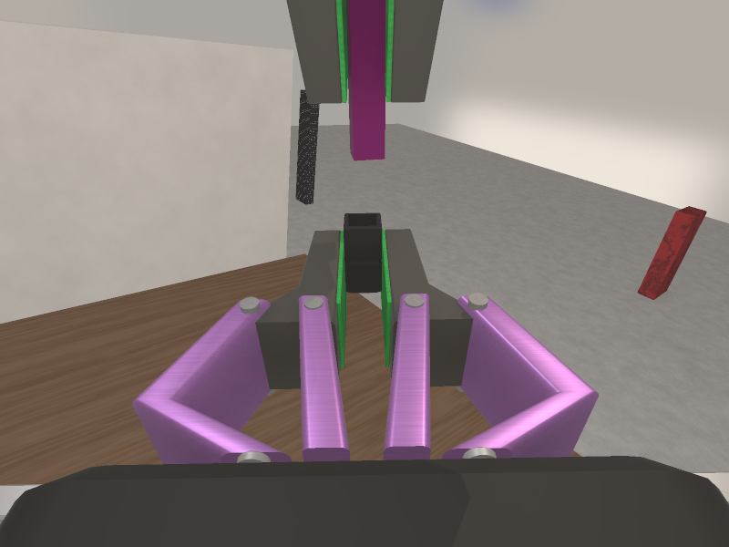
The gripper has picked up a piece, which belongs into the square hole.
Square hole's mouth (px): (362, 219)
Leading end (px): (367, 155)
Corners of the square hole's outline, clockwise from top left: (348, 214), (376, 213), (377, 225), (347, 226)
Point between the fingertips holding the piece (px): (366, 75)
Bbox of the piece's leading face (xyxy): [350, 151, 384, 160]
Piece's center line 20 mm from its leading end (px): (366, 76)
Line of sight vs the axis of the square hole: 67°
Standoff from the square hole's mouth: 20.5 mm
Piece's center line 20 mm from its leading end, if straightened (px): (366, 76)
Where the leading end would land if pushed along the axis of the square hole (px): (367, 224)
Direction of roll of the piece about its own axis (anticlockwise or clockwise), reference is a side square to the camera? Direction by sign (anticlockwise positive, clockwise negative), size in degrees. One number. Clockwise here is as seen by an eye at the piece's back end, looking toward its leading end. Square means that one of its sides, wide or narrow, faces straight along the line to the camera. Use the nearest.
8
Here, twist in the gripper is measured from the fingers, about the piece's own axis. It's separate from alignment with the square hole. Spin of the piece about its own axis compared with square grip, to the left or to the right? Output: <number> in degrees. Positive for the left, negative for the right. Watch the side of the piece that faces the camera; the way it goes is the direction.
-9
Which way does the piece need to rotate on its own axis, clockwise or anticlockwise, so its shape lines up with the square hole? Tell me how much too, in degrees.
8° clockwise
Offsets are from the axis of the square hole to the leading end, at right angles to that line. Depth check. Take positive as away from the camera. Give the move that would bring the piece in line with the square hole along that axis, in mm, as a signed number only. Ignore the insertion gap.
+3.1
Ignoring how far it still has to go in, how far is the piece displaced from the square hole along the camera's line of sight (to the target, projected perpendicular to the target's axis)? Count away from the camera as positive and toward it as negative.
-3.1 mm
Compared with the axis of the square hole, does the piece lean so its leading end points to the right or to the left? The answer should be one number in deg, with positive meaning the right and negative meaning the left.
0
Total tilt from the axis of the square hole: 0°
